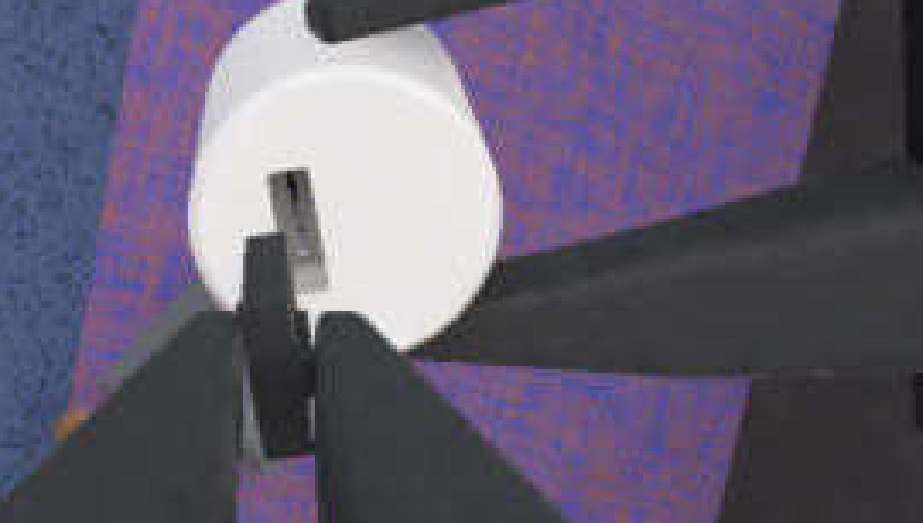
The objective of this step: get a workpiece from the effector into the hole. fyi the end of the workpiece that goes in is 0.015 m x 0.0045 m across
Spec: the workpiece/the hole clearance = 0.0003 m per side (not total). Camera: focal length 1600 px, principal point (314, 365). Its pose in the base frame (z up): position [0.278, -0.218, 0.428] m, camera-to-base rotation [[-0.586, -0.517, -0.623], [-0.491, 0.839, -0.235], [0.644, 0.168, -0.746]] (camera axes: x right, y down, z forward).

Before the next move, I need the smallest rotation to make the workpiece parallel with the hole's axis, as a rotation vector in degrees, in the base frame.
[-1, -1, 1]
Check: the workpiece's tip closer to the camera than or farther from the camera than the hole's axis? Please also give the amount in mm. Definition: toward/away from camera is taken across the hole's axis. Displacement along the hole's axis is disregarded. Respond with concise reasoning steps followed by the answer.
Tip at (275, 296), hole at (298, 233)
Gap along the axis ≈ 12.1 mm
Pushed straight in, it lands at (276, 257)
Its miss has a component of 24.6 px farther from the camera
Scale that way ≈ 8.03 px/mm
Offset = 24.6 / 8.03 = 3.1 mm
=> Farther, 3.1 mm
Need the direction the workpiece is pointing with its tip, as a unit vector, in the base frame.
[-0.35, -0.54, -0.77]
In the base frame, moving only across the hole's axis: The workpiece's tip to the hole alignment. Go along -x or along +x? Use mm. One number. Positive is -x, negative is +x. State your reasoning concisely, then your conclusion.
Move right ≈ 2.7 mm, along [-0.59, -0.50, 0.63]
Move farther from the camera ≈ -3.1 mm, along [-0.73, 0.67, -0.16]
x: 2.7 × -0.59 + -3.1 × -0.73 = 0.7 mm
=> -0.7
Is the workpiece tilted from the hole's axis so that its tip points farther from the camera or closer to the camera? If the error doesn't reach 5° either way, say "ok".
ok
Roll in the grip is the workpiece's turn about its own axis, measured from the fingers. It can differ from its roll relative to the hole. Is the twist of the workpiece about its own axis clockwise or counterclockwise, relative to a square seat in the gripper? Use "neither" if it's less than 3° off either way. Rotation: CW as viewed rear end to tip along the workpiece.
Counterclockwise
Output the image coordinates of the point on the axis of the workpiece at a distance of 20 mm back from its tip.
(275, 368)
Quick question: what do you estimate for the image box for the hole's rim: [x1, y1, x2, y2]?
[264, 166, 331, 297]
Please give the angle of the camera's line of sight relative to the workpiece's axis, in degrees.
21°
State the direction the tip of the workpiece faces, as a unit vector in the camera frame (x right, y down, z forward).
[-0.02, -0.40, 0.92]
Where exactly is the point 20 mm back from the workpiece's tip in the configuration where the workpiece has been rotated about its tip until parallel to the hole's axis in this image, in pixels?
(274, 372)
